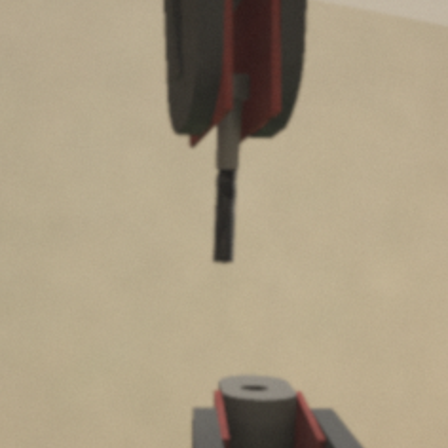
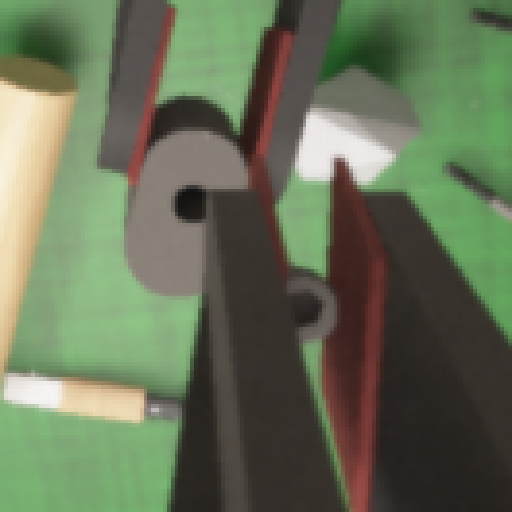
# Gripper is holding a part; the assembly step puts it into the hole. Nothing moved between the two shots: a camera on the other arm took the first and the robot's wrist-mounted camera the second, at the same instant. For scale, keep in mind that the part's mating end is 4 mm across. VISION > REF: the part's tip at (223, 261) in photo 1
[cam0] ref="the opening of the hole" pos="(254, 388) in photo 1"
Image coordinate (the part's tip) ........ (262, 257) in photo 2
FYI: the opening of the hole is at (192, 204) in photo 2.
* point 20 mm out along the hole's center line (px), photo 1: (257, 276)
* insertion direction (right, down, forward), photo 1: [-0.01, 0.99, 0.16]
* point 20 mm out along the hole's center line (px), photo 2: (199, 254)
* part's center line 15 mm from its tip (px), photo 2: (280, 280)
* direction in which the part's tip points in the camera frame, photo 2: [-0.01, -0.05, 1.00]
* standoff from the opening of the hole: 22.6 mm
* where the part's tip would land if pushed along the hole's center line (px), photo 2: (246, 200)
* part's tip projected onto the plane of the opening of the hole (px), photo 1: (220, 389)

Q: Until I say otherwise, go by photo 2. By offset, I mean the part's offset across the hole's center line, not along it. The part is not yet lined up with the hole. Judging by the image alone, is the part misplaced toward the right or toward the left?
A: Toward the right

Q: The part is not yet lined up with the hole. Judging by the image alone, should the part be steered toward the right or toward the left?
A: Toward the left

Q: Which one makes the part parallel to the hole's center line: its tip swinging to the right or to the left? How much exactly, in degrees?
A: 4° right

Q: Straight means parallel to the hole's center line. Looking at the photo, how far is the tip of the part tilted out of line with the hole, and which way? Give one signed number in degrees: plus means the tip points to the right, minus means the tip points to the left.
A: -4°

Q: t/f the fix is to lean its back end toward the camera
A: false

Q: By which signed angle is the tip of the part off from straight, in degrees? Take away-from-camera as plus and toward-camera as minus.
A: +9°

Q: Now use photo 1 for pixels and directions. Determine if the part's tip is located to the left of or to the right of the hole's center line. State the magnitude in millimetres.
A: 6.0 mm left

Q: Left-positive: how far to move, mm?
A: -6.0 mm

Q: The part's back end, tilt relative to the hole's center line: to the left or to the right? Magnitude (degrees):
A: 1° right
